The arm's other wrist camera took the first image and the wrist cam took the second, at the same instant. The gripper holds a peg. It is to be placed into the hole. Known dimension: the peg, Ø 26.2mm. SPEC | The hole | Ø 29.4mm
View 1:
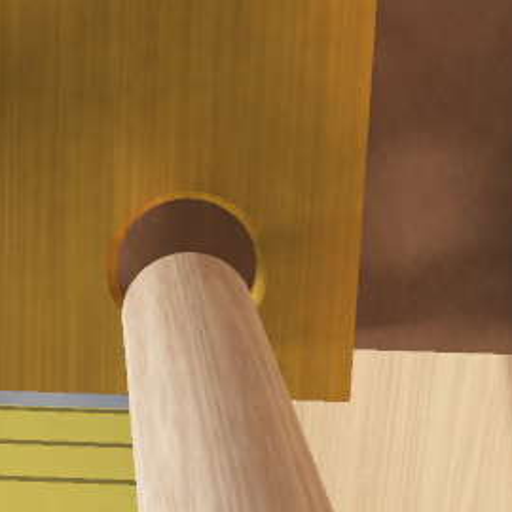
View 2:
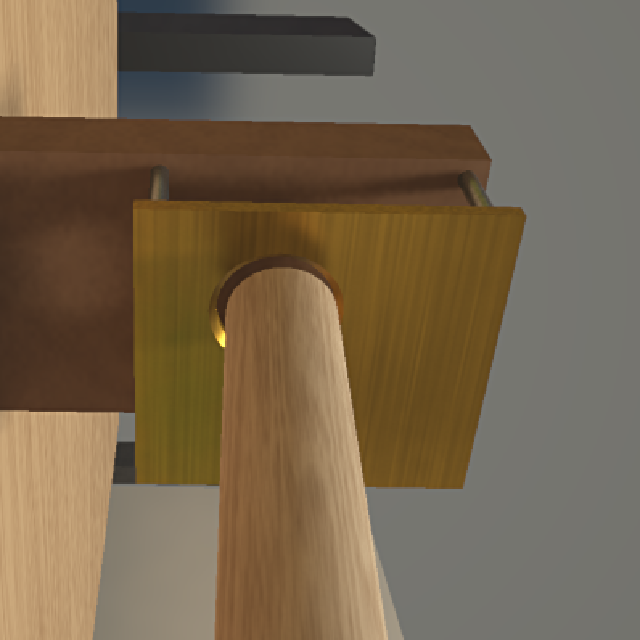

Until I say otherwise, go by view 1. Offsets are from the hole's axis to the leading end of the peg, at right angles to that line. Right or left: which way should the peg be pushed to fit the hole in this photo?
It should be pushed to the right.
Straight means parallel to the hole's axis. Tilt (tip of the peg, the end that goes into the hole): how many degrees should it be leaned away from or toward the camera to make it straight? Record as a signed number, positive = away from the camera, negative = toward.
2°
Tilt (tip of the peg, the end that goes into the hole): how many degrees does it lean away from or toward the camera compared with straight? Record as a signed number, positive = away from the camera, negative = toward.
-2°
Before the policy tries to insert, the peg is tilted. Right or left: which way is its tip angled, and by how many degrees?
Left, 3 degrees
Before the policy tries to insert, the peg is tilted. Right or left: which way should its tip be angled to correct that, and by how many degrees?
Right, 3 degrees
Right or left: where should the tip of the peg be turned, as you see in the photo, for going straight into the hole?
right
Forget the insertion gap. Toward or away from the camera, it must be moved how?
Toward the camera
